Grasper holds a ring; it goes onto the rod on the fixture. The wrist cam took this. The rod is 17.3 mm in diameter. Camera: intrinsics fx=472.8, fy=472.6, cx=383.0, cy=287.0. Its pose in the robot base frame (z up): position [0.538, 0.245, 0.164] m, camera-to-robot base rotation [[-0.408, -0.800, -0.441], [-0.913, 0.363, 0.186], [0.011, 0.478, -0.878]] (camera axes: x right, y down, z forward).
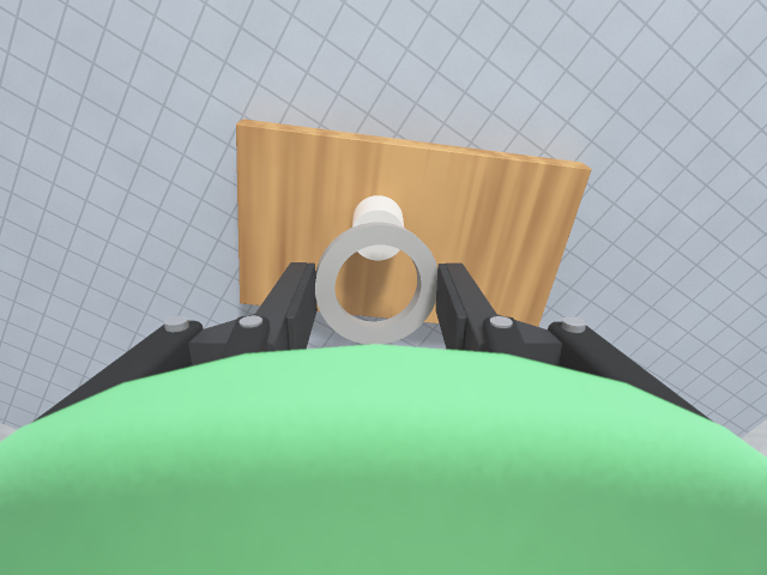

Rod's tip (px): (378, 235)
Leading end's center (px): (376, 282)
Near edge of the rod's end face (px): (378, 210)
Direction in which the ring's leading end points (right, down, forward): [-0.17, -0.32, 0.93]
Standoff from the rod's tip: 11.9 mm
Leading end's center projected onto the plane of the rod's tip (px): (376, 265)
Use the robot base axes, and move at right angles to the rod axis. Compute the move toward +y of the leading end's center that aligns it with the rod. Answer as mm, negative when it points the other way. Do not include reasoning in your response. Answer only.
-4.9
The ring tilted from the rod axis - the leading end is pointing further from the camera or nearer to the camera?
Further
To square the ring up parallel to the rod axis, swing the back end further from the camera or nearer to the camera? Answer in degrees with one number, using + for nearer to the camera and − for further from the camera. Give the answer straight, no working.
-10
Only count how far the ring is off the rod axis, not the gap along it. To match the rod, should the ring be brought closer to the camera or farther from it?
Closer
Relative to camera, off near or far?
Far
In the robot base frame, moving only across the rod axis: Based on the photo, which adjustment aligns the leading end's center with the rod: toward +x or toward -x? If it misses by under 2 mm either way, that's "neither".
+x
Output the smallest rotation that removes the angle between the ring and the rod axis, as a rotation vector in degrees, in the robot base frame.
[-13, -5, 0]
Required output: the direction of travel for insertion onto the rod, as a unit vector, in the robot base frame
[0.00, 0.00, -1.00]
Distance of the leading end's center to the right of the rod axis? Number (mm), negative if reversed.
-0.6
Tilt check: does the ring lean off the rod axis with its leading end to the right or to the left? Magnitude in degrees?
9° left
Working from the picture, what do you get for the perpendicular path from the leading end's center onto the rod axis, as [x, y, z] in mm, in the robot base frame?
[9.3, -4.9, 0.0]
